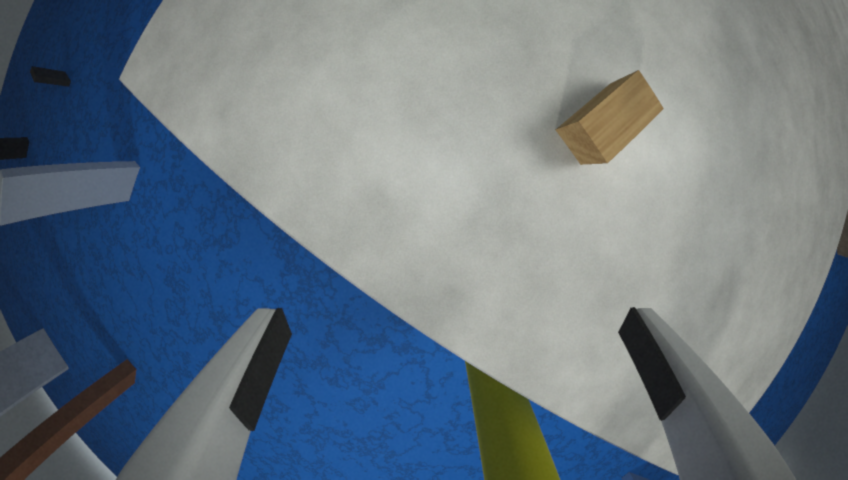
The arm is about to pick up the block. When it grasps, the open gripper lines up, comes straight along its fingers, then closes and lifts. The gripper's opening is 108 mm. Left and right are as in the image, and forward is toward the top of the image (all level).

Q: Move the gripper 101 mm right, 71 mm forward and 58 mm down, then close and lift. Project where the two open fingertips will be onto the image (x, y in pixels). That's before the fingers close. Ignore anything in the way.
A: (554, 120) and (708, 148)

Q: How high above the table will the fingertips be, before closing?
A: 16 mm

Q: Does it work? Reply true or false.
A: true

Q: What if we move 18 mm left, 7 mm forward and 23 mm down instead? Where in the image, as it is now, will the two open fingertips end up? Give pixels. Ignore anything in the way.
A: (268, 275) and (553, 280)

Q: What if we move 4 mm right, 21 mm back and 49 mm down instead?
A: (344, 317) and (569, 316)

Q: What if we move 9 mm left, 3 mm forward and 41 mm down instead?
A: (307, 273) and (557, 275)

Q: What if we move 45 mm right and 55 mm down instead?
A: (433, 272) and (636, 269)
